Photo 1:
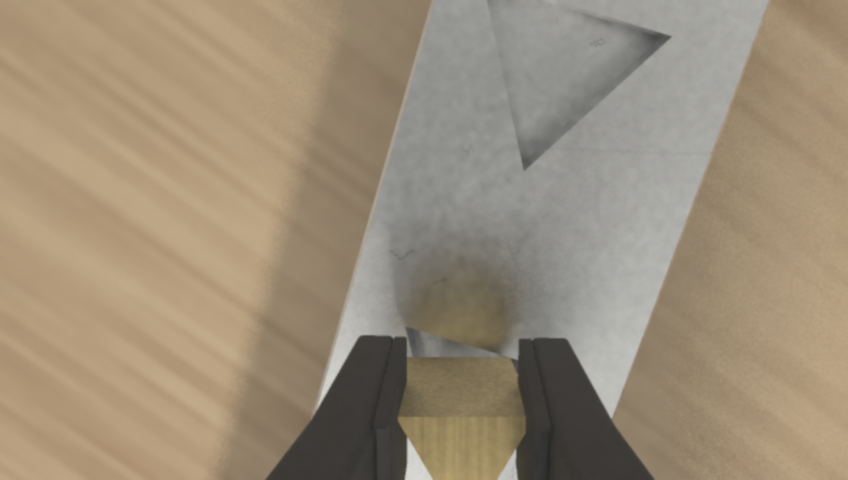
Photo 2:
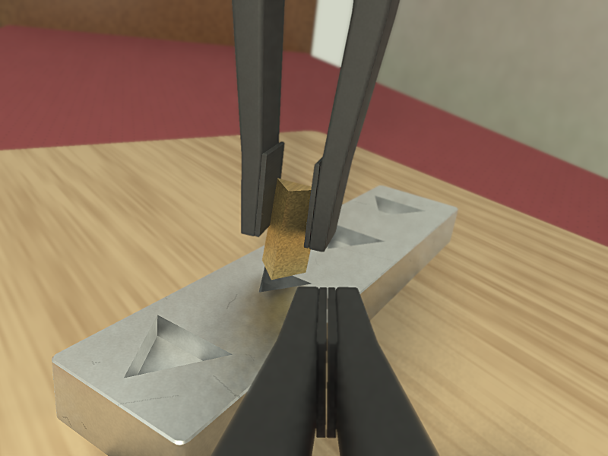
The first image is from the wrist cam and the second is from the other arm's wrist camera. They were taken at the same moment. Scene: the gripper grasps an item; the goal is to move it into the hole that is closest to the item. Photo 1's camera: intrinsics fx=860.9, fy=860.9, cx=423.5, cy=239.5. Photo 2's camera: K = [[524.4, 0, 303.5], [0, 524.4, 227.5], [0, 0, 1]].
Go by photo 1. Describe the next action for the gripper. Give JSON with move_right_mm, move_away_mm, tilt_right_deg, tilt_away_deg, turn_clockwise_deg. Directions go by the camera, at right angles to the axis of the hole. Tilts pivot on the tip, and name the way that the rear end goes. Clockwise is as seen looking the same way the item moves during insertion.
{"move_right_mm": 0.0, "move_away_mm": 0.0, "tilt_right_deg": -2, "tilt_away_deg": 7, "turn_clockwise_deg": 17}
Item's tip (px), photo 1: [455, 387]
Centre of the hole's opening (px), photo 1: [456, 378]
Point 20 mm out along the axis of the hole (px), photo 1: [454, 430]
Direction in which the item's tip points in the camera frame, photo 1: [0.00, -0.10, 1.00]
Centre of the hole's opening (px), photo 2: [278, 279]
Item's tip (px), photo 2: [279, 270]
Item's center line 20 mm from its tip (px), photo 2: [289, 218]
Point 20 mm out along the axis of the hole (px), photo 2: [284, 230]
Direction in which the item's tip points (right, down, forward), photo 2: [-0.19, 0.94, 0.29]
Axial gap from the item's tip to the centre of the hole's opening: 3.8 mm
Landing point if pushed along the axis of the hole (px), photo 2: [278, 279]
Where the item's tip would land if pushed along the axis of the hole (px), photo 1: [456, 378]
